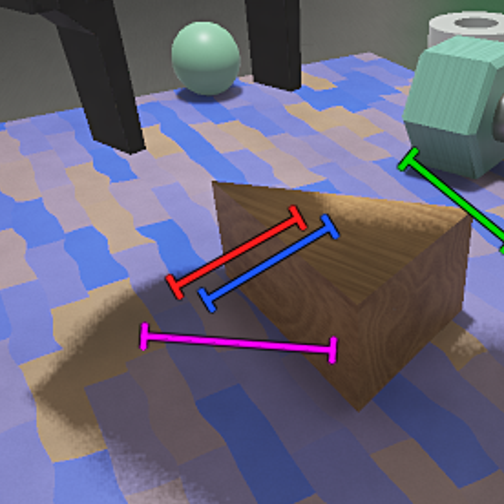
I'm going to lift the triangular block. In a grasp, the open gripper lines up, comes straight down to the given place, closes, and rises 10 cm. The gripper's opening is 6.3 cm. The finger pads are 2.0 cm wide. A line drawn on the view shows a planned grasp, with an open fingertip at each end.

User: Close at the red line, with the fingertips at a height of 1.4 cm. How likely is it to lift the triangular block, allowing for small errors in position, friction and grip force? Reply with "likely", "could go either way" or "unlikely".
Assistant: likely
